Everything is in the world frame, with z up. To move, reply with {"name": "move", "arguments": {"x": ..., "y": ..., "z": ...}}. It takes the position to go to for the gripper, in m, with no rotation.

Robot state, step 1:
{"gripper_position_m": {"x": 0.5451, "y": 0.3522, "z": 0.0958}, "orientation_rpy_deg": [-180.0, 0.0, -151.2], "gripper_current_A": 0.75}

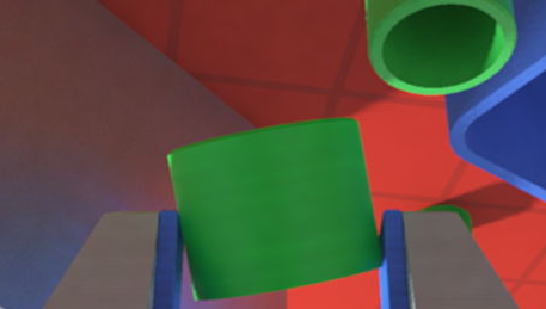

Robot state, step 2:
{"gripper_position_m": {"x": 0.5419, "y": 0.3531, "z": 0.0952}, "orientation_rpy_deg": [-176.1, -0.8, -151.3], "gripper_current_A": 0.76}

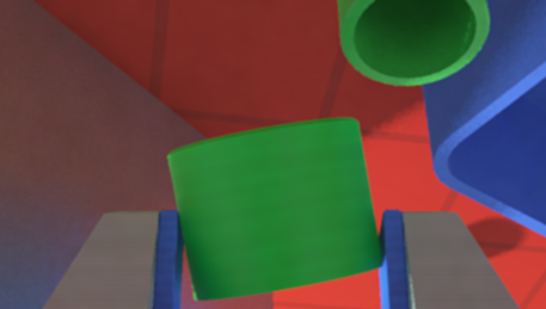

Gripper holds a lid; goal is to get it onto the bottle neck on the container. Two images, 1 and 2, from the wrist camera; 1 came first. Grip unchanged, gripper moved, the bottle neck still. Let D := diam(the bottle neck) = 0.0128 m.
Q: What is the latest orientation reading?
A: [-176.1, -0.8, -151.3]

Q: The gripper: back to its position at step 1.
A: {"name": "move", "arguments": {"x": 0.5451, "y": 0.3522, "z": 0.0958}}
